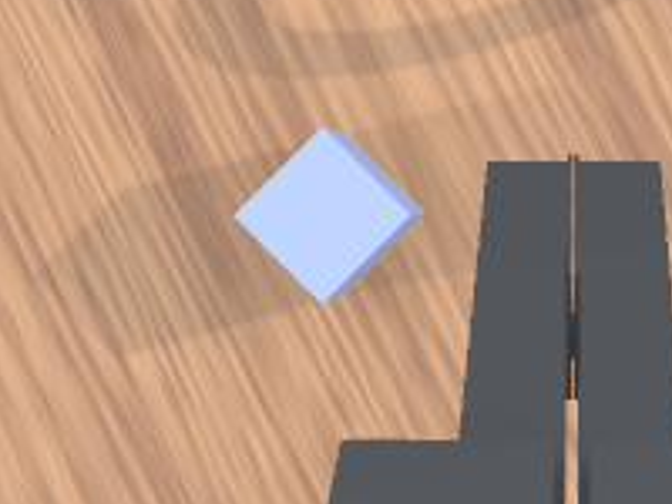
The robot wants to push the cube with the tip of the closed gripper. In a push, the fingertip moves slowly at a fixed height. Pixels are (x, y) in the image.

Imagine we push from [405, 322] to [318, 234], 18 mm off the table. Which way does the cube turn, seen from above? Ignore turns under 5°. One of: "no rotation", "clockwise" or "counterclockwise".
clockwise
